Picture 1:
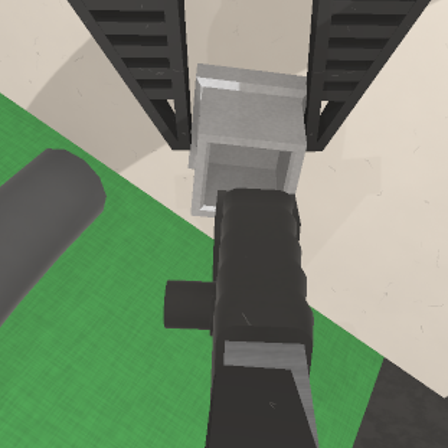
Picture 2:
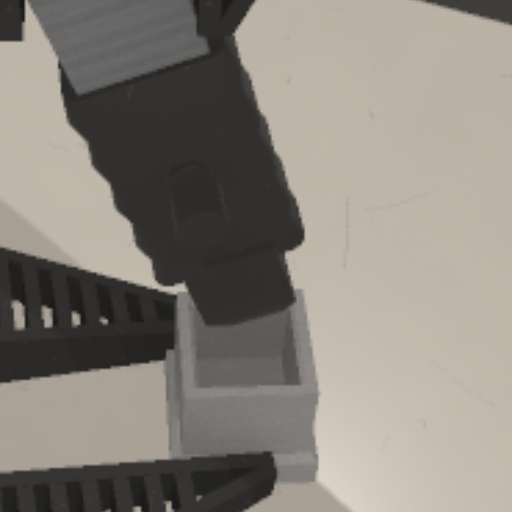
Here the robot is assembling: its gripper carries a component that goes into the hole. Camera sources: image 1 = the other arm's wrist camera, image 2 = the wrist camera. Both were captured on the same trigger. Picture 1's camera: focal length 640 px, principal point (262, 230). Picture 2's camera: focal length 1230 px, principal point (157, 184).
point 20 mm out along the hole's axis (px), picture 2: (254, 256)
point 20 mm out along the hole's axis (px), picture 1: (246, 255)
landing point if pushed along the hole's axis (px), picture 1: (253, 185)

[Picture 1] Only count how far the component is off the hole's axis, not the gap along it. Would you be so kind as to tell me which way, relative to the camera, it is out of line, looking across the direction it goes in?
Away from the camera

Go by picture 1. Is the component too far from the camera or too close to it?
Too far from the camera, by 0.8 mm.
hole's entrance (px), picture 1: (246, 182)
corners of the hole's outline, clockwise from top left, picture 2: (192, 303), (289, 300), (301, 380), (199, 383)

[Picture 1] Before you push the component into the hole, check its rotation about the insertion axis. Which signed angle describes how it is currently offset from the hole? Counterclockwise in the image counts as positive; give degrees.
+4°

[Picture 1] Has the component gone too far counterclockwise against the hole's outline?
Yes

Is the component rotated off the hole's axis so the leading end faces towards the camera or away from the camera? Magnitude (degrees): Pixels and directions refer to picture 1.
away, 19 degrees

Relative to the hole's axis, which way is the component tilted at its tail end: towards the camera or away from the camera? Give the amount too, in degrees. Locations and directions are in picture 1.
towards, 19 degrees
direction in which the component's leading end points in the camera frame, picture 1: [-0.02, -0.41, 0.91]
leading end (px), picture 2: (252, 296)
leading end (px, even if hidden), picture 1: (253, 215)
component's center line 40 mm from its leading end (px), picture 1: (257, 339)
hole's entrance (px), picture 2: (245, 341)
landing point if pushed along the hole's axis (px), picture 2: (248, 333)
